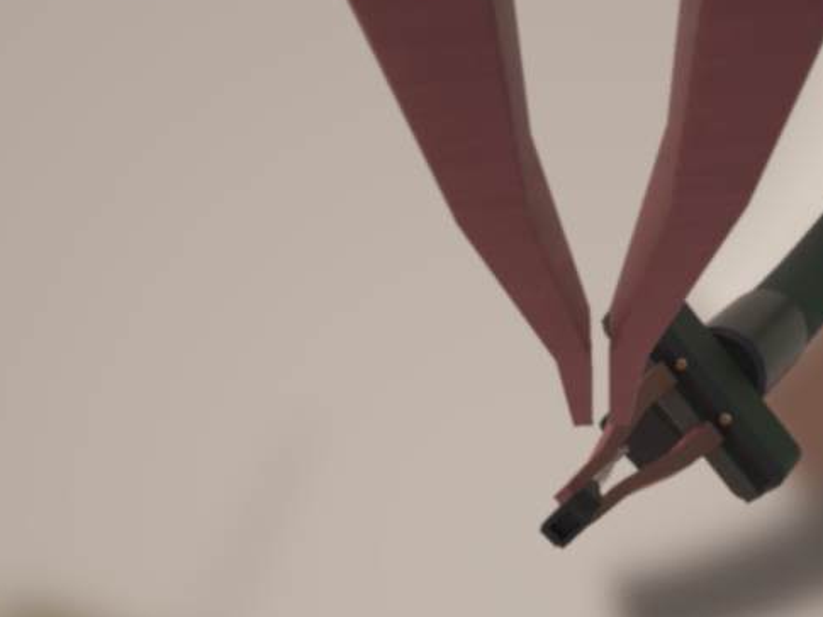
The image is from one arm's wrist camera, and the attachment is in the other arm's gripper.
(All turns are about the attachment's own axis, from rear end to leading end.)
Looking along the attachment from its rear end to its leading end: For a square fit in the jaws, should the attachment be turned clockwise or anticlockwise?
Anticlockwise
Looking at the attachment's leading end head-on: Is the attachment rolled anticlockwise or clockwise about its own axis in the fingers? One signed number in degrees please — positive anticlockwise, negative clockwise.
4
